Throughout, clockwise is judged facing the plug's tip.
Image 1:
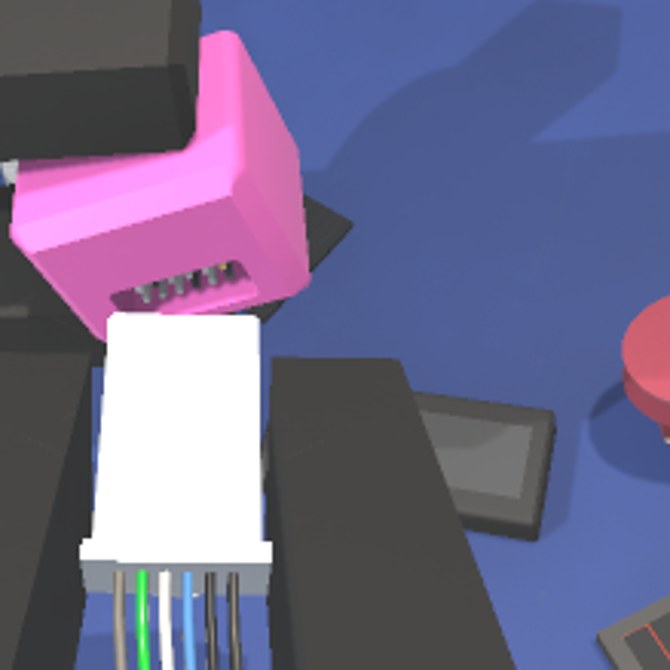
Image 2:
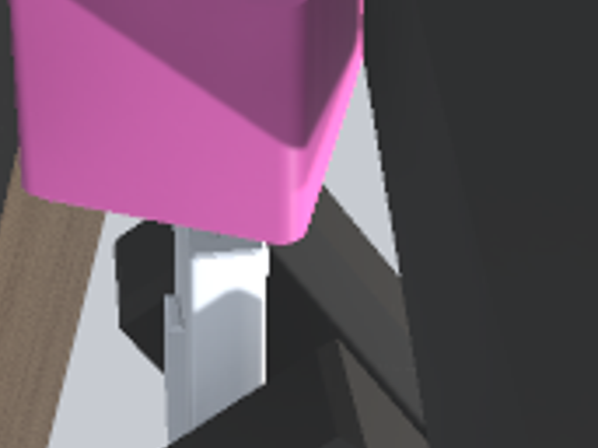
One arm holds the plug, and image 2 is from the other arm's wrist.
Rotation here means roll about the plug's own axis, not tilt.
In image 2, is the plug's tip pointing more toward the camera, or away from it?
Toward
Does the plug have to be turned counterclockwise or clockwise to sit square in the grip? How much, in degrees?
0°
